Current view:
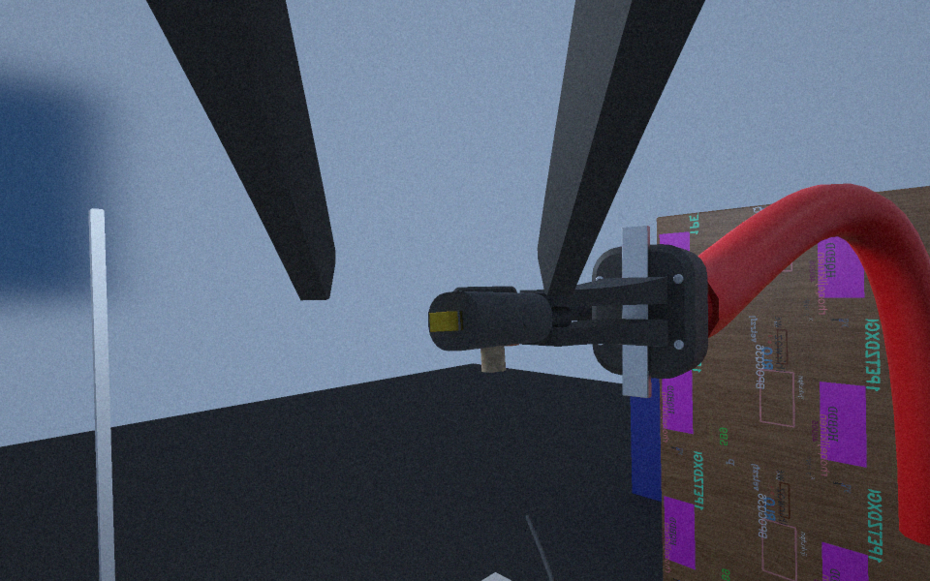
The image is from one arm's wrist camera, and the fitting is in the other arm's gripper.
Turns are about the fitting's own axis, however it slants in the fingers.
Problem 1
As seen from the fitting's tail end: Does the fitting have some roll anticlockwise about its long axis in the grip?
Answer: No
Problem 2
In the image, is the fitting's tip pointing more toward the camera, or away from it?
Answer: Toward
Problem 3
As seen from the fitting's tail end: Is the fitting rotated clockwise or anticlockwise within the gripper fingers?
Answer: Clockwise
